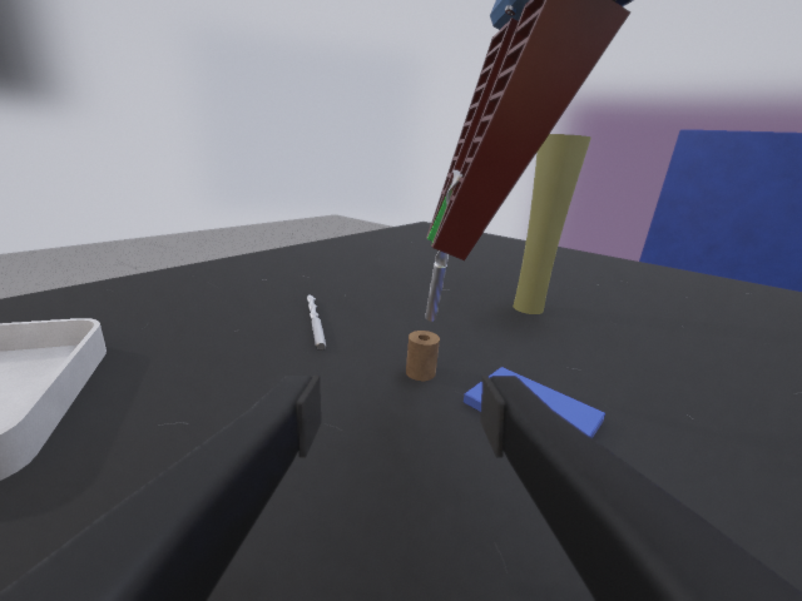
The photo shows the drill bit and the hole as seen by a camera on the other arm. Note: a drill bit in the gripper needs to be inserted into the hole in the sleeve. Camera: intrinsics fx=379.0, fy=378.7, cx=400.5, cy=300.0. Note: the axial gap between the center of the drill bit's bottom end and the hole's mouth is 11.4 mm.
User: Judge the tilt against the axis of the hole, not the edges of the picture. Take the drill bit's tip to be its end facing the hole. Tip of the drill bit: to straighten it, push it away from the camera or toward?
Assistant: Toward
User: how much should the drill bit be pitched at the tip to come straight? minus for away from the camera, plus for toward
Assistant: +20°
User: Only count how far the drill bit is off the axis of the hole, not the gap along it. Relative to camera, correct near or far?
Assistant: Near
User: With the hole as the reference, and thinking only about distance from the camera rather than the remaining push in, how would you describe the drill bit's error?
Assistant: Further from the camera than the target
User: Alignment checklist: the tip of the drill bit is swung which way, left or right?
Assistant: left
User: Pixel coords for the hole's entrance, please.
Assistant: (424, 337)
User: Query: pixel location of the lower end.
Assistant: (430, 317)
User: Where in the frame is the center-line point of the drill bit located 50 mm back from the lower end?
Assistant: (444, 244)
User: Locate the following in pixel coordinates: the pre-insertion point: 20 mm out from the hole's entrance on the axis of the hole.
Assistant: (427, 305)
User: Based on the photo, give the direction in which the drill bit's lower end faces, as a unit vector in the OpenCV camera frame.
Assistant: [-0.08, 0.75, 0.66]
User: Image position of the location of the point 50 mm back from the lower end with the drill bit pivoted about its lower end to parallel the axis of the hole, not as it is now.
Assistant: (440, 231)
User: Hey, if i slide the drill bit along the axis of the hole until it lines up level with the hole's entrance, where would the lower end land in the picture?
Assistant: (428, 335)
